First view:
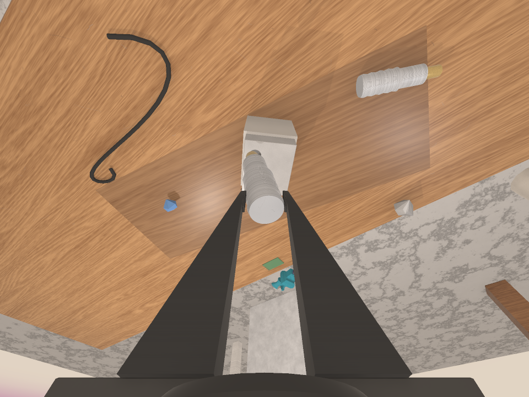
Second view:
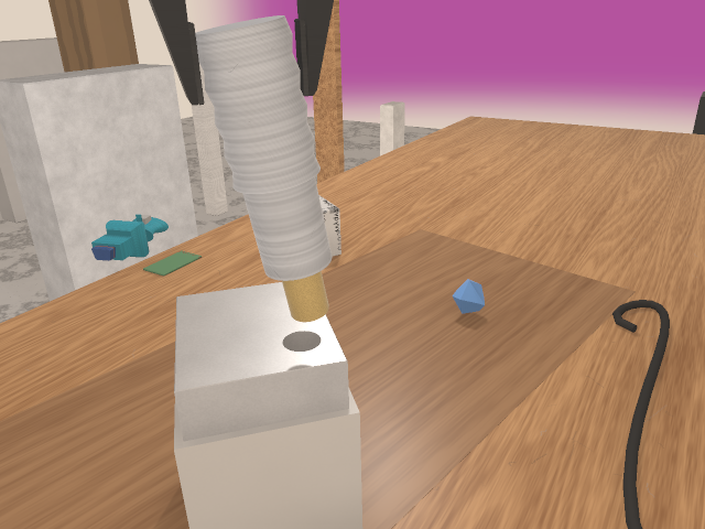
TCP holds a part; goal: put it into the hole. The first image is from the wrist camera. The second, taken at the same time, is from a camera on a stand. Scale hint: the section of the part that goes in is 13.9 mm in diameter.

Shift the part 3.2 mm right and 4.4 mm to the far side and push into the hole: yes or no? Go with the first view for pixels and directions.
No. Swing the part's back end 9° left, pivoting on its tip. Then make that move, and push it straight in.
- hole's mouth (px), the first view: (255, 155)
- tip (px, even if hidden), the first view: (252, 156)
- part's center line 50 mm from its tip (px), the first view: (258, 179)
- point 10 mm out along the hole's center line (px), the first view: (254, 159)
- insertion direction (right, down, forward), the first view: [0.00, -0.57, 0.82]
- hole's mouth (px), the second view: (301, 341)
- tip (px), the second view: (310, 311)
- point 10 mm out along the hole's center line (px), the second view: (300, 317)
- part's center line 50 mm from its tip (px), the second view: (277, 179)
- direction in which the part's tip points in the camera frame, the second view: [0.17, 0.87, 0.46]
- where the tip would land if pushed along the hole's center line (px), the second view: (312, 345)
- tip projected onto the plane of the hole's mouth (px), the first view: (252, 151)
